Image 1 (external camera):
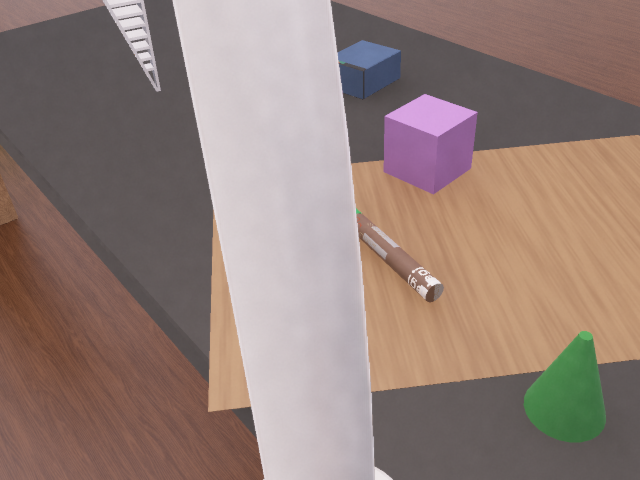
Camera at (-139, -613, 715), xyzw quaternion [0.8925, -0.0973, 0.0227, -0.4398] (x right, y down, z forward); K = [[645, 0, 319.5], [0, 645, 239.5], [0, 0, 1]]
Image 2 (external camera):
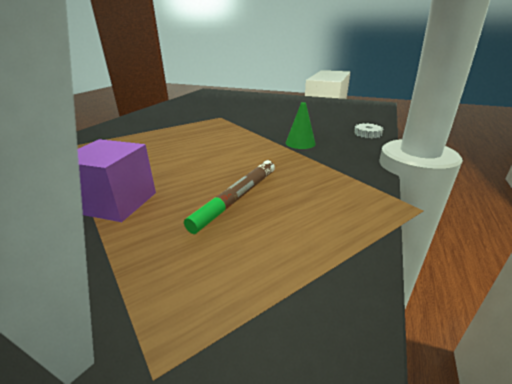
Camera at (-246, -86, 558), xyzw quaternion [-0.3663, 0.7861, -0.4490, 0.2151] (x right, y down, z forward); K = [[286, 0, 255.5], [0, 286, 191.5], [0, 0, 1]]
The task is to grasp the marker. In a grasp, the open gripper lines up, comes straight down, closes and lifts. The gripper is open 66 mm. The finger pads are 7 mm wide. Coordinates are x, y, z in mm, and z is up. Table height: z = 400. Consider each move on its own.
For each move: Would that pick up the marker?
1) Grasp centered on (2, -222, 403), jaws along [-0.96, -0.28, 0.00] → No.
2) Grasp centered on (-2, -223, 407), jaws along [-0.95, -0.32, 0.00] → No.
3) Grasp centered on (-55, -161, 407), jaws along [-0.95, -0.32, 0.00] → No.
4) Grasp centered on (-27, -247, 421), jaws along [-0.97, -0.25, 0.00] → No.
